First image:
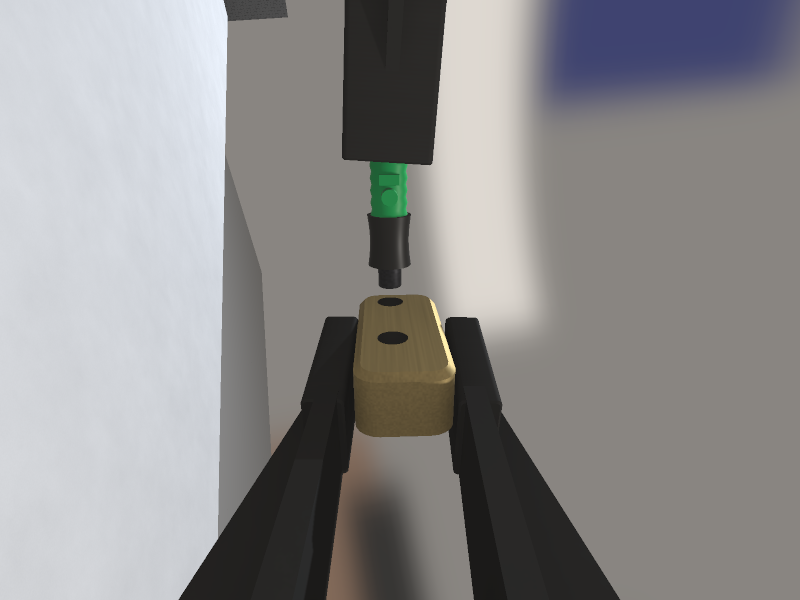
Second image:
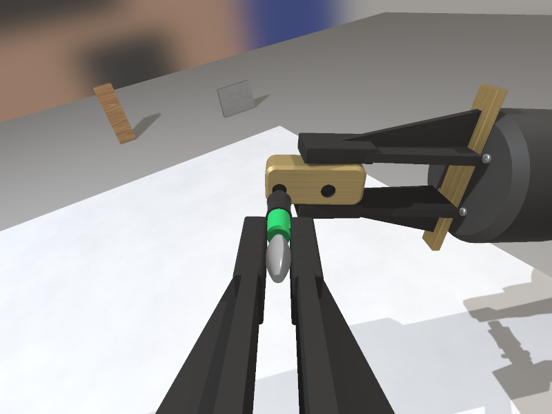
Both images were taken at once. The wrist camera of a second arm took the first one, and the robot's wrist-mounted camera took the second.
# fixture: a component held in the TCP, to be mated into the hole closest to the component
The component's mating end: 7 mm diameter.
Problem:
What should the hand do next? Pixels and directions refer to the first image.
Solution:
It's lined up and straight, so guide it straight in.
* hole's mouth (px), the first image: [390, 301]
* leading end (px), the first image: [389, 285]
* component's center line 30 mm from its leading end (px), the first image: [388, 184]
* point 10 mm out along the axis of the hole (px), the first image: [389, 270]
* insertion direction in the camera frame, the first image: [0.00, 0.93, 0.36]
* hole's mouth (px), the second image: [279, 190]
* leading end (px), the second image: [279, 195]
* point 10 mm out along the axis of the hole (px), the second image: [279, 199]
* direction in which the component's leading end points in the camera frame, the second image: [0.02, -0.54, 0.84]
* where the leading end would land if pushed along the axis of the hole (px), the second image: [279, 190]
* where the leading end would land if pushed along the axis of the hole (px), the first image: [390, 301]
